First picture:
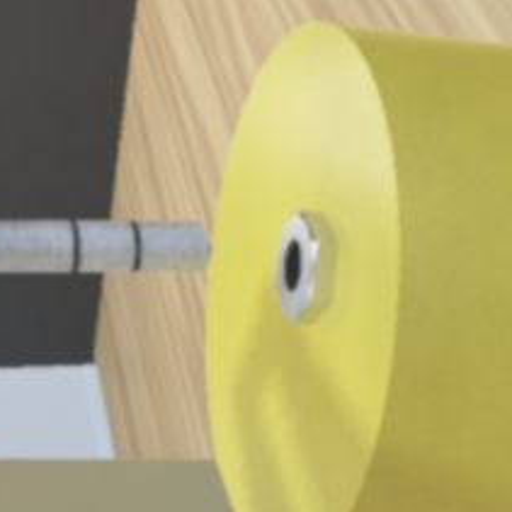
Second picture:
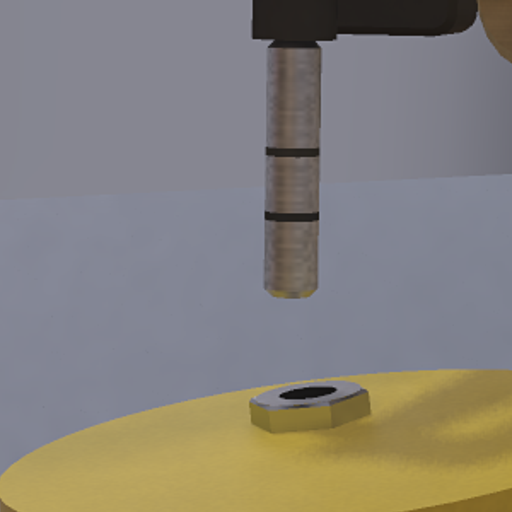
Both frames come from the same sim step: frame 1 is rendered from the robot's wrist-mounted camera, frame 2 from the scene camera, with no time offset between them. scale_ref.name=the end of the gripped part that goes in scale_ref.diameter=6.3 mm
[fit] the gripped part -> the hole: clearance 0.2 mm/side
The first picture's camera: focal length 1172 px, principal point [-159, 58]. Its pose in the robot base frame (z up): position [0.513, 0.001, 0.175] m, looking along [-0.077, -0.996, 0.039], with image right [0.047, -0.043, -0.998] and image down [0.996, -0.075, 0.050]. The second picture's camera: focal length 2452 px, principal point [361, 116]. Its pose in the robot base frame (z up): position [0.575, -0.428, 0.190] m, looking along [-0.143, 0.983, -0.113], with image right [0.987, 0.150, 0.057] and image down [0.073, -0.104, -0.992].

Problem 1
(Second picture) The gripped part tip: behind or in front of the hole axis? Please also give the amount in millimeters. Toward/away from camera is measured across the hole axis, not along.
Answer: Behind, 1.9 mm
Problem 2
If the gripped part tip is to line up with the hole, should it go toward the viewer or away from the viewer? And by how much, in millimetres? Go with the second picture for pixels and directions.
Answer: Toward, 1.9 mm
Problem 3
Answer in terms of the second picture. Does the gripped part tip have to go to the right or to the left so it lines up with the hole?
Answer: Right
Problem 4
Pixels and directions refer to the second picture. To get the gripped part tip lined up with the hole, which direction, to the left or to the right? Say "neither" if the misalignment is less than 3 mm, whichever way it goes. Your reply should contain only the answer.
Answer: neither
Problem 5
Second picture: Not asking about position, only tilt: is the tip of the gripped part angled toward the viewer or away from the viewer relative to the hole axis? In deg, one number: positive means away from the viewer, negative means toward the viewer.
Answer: -1
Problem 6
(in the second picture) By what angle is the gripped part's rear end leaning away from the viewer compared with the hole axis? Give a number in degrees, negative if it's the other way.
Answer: +1
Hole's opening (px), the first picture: [293, 265]
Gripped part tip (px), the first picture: [207, 246]
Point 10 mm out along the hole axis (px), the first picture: [213, 255]
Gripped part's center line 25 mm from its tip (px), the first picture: [8, 246]
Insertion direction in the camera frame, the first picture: [0.99, 0.12, -0.05]
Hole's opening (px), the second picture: [308, 393]
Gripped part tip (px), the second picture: [290, 295]
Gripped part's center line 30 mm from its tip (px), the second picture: [294, 39]
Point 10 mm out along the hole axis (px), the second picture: [298, 308]
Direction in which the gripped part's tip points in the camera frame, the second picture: [-0.02, 1.00, 0.06]
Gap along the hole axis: 11.3 mm
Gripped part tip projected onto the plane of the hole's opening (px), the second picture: [301, 390]
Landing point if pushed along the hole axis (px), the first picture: [298, 258]
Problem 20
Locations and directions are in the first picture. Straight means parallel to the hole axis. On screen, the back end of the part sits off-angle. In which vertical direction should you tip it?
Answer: Up
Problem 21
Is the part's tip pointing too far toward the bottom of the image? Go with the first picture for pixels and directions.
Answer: No
